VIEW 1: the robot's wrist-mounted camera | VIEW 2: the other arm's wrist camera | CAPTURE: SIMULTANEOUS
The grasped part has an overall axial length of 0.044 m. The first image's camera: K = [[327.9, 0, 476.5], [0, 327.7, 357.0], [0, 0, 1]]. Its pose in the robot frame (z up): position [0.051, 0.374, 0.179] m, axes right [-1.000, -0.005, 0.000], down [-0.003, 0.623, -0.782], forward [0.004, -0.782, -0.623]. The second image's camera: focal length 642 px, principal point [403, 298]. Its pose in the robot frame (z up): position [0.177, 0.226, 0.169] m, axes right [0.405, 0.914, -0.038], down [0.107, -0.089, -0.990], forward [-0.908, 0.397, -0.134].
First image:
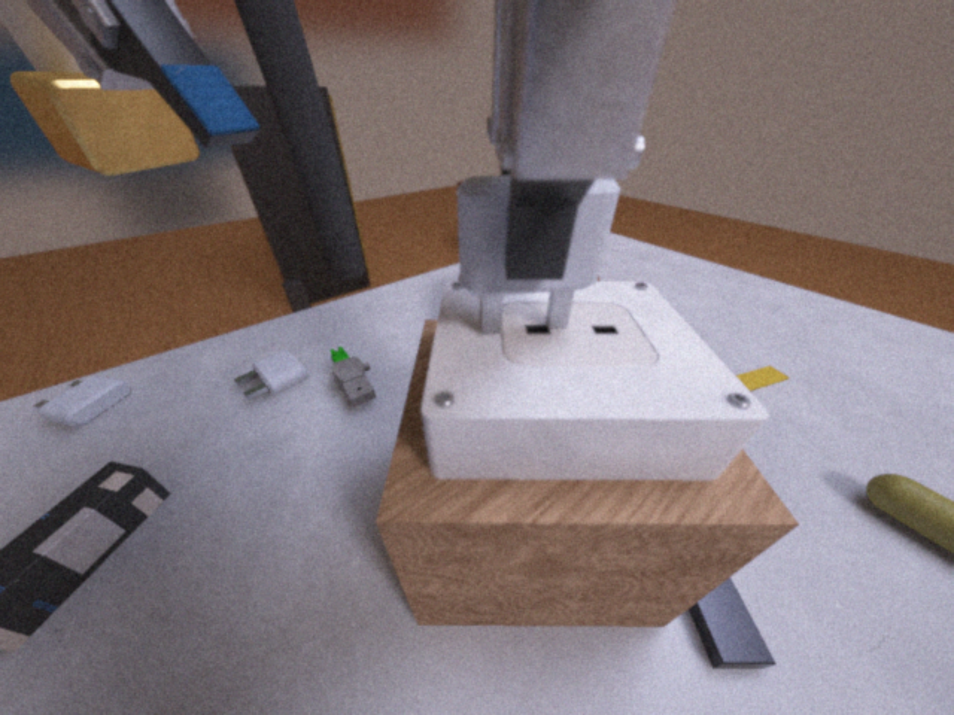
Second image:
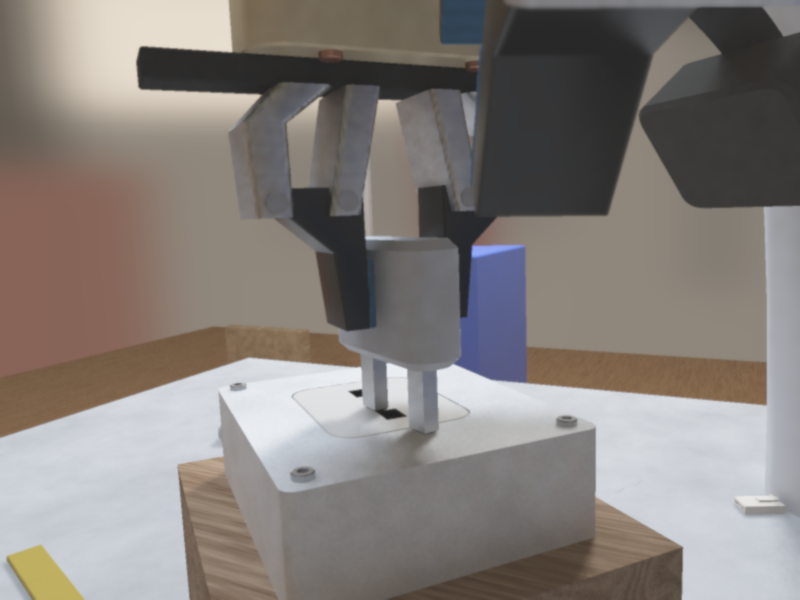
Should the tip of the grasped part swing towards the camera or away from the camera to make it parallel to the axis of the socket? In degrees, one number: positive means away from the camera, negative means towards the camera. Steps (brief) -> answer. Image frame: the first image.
Tip at [523, 329]
10 mm back along its center line: [526, 302]
If it were straight, that would be at [526, 302]
The difference has a component of 0.0 px towards the camera
At about 1.6 px/mm, that's 0.0 / 1.6 = 0.0 mm
Its back end leans asin(0.0 / 10) = 0° that way
Final answer: 0
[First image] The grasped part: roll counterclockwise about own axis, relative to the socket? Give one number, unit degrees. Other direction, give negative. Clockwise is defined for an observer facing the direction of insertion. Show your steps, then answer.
Across its tip, its midline runs from [481, 332] to [564, 325]
Matched to the socket, that would run from [480, 328] to [566, 329]
So it's rolled about 9° counterclockwise
Final answer: 9
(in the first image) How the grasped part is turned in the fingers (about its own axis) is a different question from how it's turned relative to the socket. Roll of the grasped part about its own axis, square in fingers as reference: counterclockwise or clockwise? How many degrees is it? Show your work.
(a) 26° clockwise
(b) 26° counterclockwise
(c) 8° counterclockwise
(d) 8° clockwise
Across its tip, its midline runs from [481, 332] to [564, 325]
Square in the fingers, that would run from [480, 329] to [566, 328]
So it's rolled about 8° counterclockwise
Final answer: c
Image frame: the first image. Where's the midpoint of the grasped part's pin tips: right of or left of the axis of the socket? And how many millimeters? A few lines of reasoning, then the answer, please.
Tip at [523, 329], socket at [571, 329]
Gap along the axis ≈ 0.1 mm
Pushed straight in, it lands at [523, 329]
Its miss has a component of 47.2 px left
Scale that way ≈ 3.11 px/mm
Offset = 47.2 / 3.11 = 15.2 mm
Final answer: Left, 15.2 mm
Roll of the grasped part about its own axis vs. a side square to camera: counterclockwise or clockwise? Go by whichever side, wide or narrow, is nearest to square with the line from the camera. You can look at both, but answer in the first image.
Counterclockwise
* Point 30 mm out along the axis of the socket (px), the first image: [591, 237]
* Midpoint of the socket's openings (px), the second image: [375, 402]
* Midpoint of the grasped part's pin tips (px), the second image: [398, 418]
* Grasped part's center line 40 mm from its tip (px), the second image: [391, 255]
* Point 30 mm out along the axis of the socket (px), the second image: [370, 291]
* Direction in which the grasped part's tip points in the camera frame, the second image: [0.04, 0.99, 0.13]
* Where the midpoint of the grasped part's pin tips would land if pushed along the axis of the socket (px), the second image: [398, 419]
